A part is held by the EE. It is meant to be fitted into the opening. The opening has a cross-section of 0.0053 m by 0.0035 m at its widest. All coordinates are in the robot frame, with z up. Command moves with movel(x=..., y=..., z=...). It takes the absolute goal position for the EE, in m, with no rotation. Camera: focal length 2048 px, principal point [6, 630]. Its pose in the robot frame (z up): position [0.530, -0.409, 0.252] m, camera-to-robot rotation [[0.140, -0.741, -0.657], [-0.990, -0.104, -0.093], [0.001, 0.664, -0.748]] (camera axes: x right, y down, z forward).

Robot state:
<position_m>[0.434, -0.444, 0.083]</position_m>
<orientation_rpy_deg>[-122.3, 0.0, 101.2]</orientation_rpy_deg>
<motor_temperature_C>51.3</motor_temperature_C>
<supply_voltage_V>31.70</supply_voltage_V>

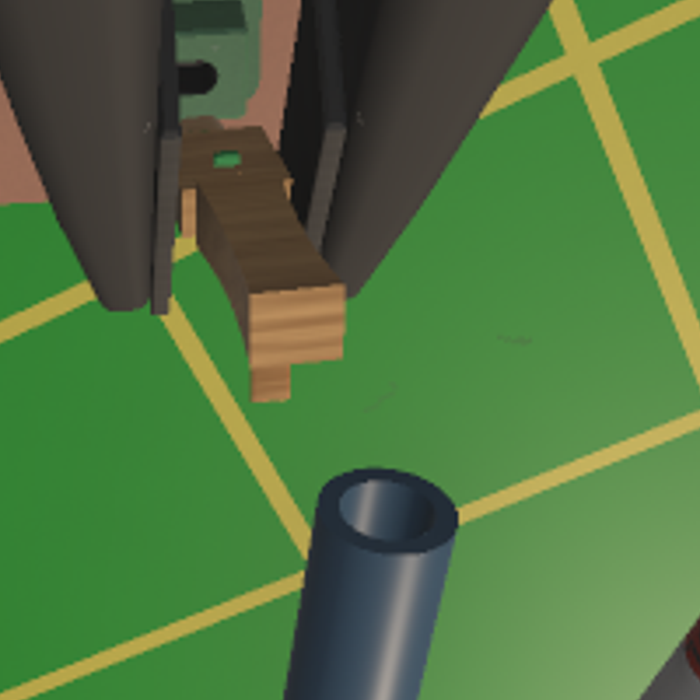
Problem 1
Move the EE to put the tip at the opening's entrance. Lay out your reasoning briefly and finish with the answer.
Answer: Now at [0.434, -0.444, 0.083]
Move by [0.000, 0.000, -0.011]
x: 0.434 + 0.000 = 0.434
y: -0.444 + 0.000 = -0.444
z: 0.083 - 0.011 = 0.072
=> movel(x=0.434, y=-0.444, z=0.072)
